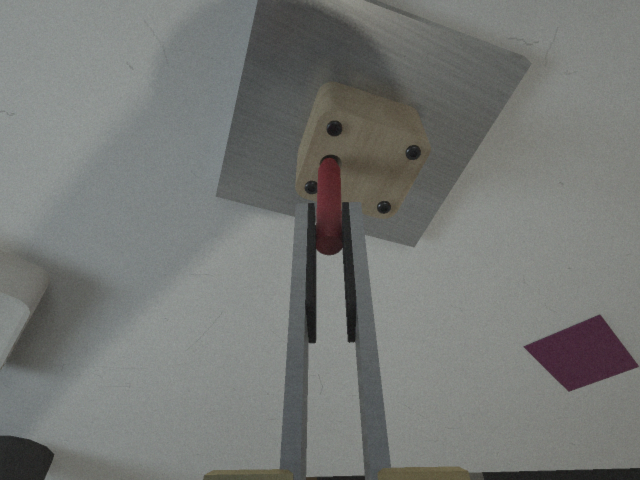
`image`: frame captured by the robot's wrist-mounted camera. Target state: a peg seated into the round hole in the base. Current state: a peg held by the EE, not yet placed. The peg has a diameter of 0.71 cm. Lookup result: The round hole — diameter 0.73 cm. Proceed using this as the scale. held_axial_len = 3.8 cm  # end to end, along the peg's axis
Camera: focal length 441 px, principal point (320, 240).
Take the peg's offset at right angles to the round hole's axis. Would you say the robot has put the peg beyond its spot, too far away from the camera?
No
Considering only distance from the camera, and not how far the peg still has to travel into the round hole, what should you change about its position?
Move it farther from the camera
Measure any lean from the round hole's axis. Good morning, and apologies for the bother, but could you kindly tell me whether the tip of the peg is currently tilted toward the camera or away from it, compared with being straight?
Toward
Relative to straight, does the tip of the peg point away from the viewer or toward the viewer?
toward
